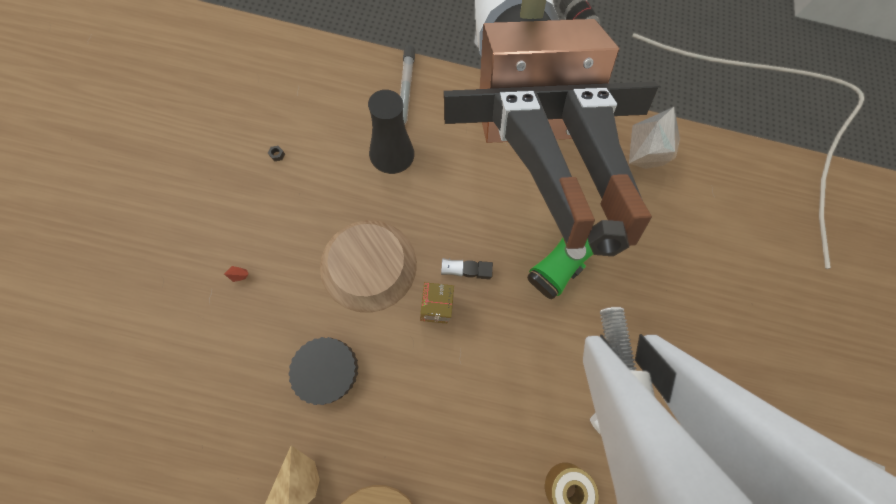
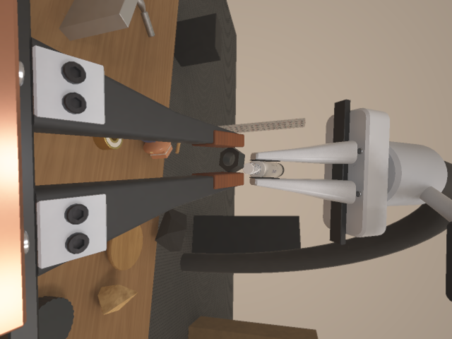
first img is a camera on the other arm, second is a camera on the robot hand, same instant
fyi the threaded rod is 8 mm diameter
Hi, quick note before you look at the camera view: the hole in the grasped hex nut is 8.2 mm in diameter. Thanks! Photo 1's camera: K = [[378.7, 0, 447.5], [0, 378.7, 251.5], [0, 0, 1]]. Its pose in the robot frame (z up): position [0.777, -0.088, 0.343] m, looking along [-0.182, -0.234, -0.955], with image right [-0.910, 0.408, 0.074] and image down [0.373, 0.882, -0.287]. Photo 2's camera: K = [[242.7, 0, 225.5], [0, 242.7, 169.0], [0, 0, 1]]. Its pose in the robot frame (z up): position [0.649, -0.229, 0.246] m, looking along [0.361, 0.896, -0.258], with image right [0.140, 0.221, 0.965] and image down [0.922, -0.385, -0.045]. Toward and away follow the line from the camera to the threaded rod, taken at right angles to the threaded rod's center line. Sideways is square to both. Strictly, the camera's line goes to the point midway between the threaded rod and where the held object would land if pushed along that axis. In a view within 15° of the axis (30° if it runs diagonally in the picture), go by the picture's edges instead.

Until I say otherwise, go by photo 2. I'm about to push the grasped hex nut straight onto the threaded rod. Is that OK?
Not yet. Tilt the grasped hex nut's rear end 7.6 deg down in the image and 13.3 deg towards the camera, pivoting on its leading end. Shift the grasped hex nut 4 mm down in the image and 1 mm towards the camera. Then guide it straight on.
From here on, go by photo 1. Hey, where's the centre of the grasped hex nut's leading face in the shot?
(609, 246)
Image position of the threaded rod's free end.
(611, 310)
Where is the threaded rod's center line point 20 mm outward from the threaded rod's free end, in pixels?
(600, 256)
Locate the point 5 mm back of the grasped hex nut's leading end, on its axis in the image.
(607, 235)
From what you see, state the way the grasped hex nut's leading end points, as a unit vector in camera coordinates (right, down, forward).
[-0.13, 0.79, -0.60]
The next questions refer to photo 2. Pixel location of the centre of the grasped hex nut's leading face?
(235, 161)
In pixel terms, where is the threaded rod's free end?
(248, 168)
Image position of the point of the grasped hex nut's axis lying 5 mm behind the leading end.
(230, 159)
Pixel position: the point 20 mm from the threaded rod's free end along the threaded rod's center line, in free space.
(238, 168)
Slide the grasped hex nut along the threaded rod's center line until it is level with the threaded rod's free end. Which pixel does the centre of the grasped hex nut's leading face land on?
(247, 162)
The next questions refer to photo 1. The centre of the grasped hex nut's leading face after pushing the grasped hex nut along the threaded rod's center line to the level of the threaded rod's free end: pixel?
(622, 310)
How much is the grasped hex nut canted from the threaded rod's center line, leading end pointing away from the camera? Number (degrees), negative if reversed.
-15.2
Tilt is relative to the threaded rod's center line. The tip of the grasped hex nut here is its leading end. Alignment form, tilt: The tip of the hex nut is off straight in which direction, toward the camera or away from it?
The tip is off straight by 15.2° toward the camera.
